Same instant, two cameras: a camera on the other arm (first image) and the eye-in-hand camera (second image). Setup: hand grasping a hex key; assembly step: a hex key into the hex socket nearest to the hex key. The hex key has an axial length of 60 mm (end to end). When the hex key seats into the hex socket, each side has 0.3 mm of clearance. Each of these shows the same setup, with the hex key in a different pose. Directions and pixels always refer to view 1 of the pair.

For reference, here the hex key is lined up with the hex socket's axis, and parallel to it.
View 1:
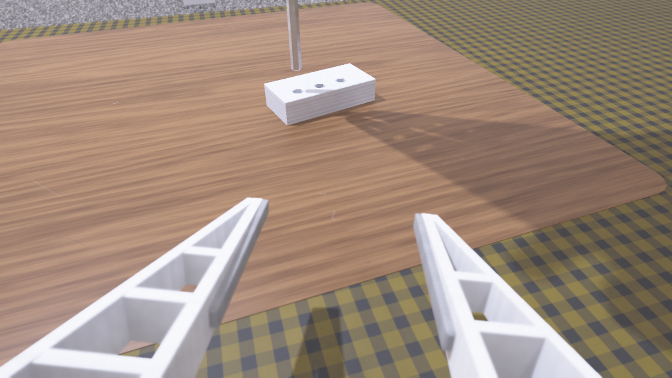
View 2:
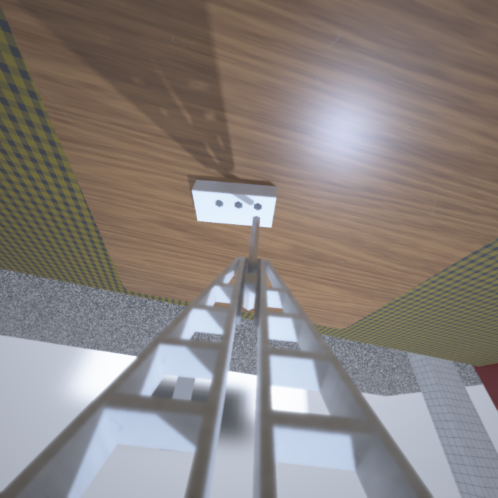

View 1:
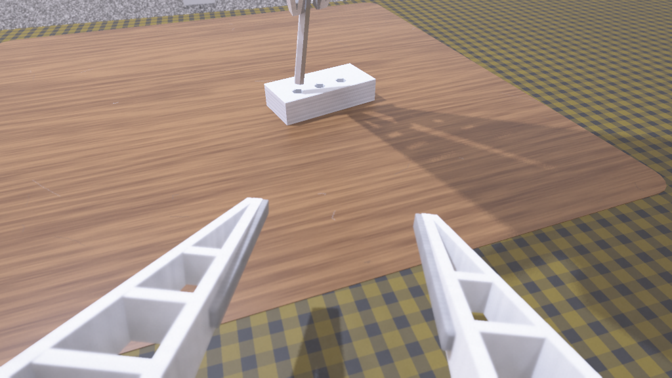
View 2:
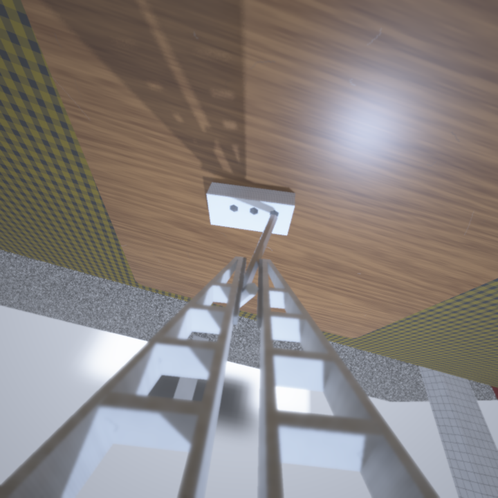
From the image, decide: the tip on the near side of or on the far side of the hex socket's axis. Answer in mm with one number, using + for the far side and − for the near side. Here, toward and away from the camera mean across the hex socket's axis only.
-2
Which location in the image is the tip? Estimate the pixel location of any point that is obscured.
(298, 83)
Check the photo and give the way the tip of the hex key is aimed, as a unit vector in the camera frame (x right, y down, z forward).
[-0.12, 0.87, 0.48]

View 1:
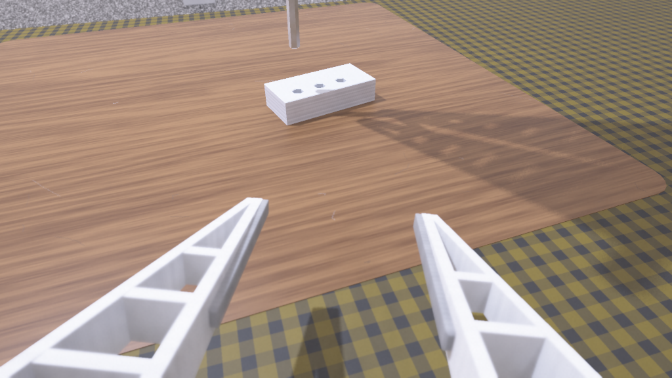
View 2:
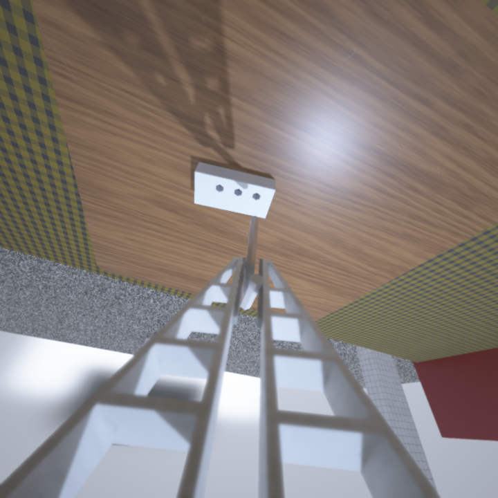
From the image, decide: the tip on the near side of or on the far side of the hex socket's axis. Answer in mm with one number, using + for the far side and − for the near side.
0
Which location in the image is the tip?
(294, 46)
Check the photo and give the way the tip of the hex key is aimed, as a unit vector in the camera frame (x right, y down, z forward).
[0.00, 0.79, 0.62]
